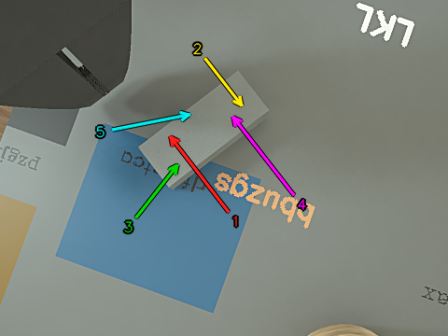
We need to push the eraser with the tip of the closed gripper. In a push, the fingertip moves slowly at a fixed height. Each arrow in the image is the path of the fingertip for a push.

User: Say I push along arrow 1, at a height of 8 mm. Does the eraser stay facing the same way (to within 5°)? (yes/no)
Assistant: no
